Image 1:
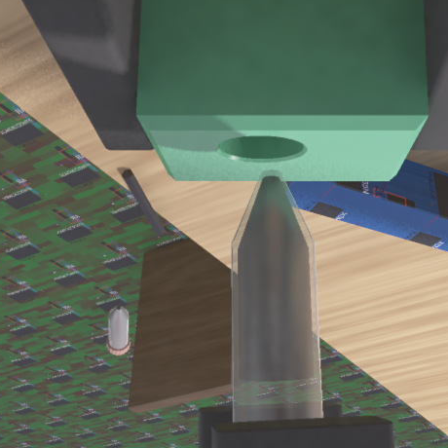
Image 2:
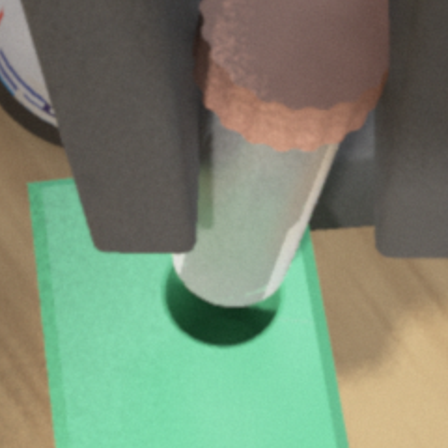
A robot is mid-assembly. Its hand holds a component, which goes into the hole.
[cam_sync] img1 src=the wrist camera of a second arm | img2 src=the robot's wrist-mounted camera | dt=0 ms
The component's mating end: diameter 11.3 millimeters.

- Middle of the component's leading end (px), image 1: [271, 173]
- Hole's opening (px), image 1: [261, 149]
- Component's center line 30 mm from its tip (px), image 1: [277, 395]
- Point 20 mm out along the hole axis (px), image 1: [260, 294]
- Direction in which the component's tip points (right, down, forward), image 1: [-0.03, -0.94, 0.33]
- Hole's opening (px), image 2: [223, 290]
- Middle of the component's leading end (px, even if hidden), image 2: [219, 291]
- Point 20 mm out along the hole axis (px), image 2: [227, 203]
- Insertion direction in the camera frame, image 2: [-0.06, 0.39, 0.92]
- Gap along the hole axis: 3 mm
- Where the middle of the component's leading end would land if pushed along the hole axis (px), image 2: [218, 303]
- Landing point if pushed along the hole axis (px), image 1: [271, 151]

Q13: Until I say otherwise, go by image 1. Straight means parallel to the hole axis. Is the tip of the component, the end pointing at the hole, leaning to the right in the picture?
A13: No

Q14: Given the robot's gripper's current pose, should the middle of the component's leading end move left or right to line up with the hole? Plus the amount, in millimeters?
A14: Left, 1 mm

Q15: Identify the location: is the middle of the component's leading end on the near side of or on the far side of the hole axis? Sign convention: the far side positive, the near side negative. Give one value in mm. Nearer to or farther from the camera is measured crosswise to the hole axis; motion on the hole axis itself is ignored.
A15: 1

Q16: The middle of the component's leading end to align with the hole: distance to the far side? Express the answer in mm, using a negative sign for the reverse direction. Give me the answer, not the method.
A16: -1

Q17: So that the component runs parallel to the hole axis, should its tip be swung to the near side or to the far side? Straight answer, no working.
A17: Near side

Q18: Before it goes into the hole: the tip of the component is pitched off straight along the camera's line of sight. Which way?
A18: Away from the lens

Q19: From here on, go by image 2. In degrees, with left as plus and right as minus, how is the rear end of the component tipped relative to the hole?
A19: -6°

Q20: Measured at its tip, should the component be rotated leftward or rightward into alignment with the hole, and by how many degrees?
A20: Rightward, 6°
